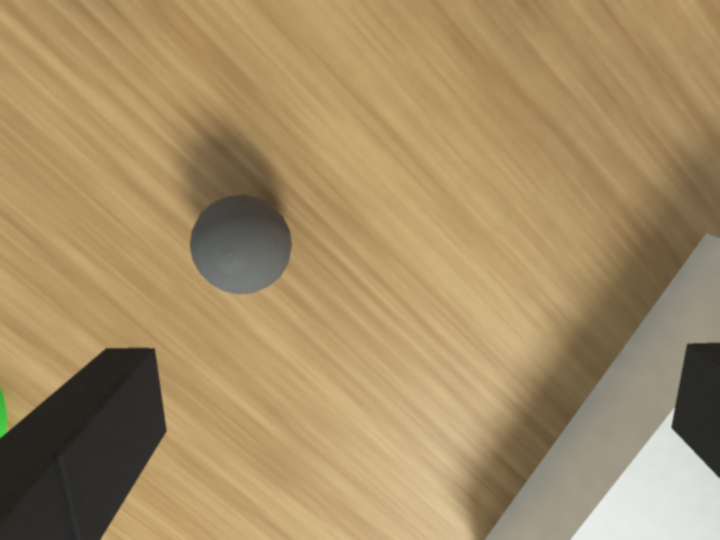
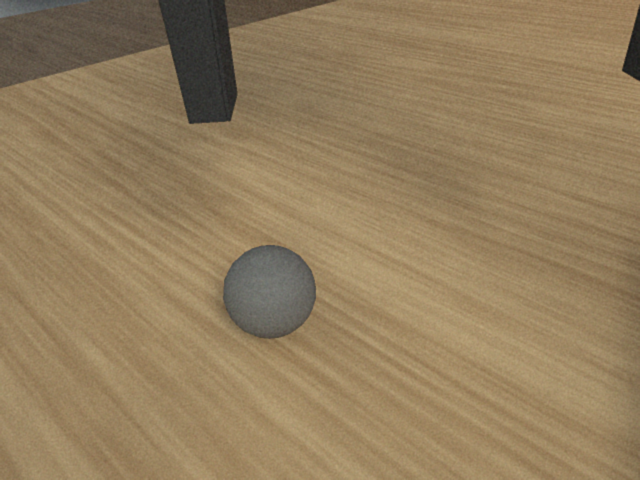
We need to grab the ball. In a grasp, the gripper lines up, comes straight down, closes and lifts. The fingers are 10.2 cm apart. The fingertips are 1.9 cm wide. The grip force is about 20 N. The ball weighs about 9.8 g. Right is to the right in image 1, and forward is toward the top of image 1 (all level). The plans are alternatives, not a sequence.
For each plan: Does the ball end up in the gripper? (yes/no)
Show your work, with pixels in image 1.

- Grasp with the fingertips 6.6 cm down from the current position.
Open fingertips: (238, 283) and (558, 280)
Their height above the table: 1.9 cm
Way in: a finger hits the ball at (225, 266).
Answer: no

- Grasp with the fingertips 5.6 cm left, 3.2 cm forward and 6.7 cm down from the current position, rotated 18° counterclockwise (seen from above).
Open fingertips: (64, 233) and (373, 126)
Their height above the table: 1.8 cm
Way in: clear.
The fingers overlap it by 0.8 cm from their tips.
They only catch its edge, so the first finger pushes it aside.
Answer: no

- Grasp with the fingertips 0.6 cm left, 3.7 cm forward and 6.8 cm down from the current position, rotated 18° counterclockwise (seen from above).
Open fingertips: (223, 214) and (546, 105)
Their height above the table: 1.7 cm
Way in: a finger hits the ball at (222, 253).
Answer: no
